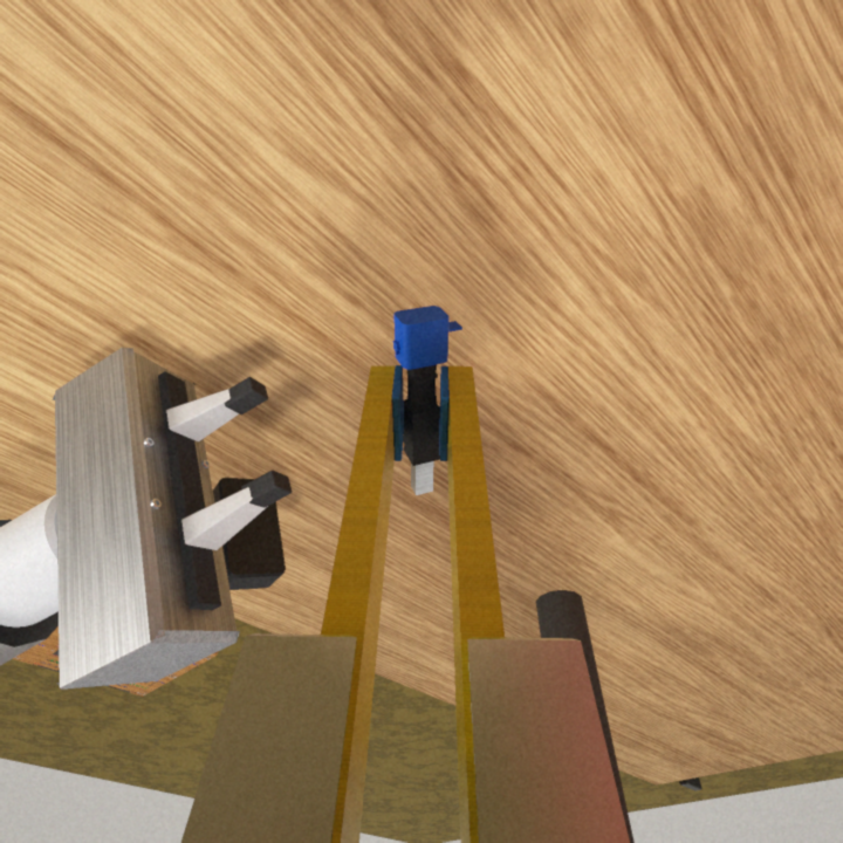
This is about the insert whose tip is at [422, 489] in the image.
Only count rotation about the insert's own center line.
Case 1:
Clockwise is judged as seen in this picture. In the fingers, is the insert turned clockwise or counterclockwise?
Counterclockwise
